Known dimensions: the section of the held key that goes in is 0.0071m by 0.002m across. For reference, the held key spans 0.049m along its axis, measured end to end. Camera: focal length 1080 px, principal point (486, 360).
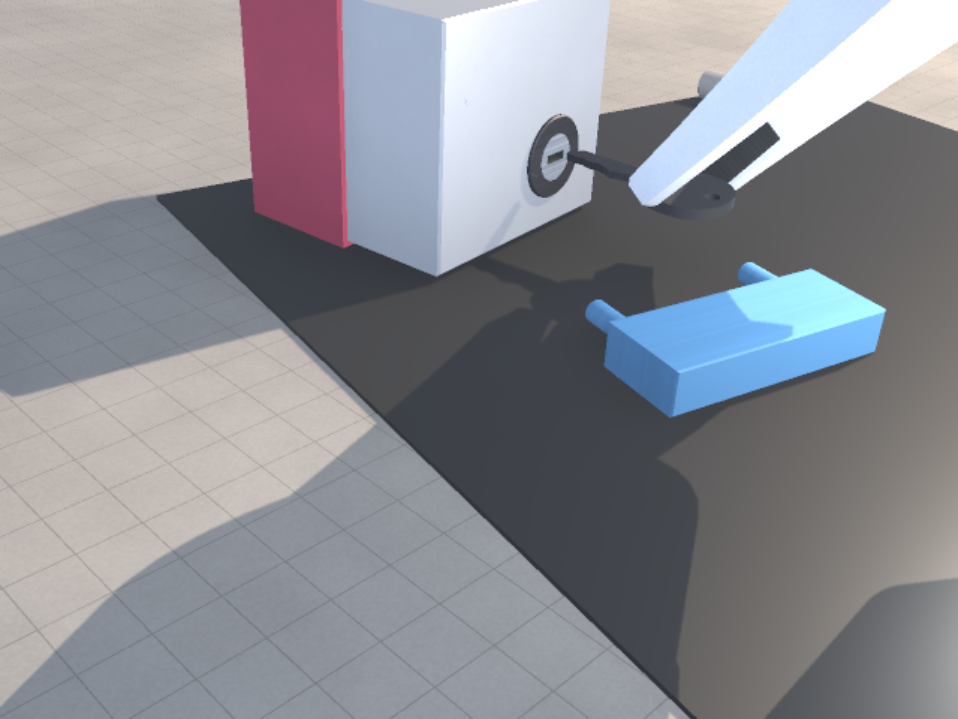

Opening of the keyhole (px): (555, 157)
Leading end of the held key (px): (568, 154)
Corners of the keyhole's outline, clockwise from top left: (547, 156), (563, 149), (563, 158), (547, 165)
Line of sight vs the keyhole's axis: 58°
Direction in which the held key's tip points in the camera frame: [-0.78, -0.37, 0.51]
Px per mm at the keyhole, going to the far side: 1.9

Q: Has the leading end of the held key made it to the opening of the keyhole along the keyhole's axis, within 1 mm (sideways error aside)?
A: No
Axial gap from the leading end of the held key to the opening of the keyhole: 3.9 mm
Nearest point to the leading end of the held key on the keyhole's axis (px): (567, 160)
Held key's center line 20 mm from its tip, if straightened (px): (631, 173)
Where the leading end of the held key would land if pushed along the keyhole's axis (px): (557, 151)

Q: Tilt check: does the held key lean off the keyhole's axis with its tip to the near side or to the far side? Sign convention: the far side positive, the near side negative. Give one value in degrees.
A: -1

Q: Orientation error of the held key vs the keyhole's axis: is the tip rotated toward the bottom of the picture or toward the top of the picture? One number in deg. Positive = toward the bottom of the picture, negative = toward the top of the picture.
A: -1

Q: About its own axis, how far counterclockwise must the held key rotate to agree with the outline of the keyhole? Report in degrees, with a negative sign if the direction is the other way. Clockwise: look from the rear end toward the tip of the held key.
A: -3

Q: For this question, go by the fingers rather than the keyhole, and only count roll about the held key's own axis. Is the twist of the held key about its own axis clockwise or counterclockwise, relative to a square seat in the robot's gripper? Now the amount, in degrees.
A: 24° counterclockwise
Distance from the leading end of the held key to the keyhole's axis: 1.6 mm
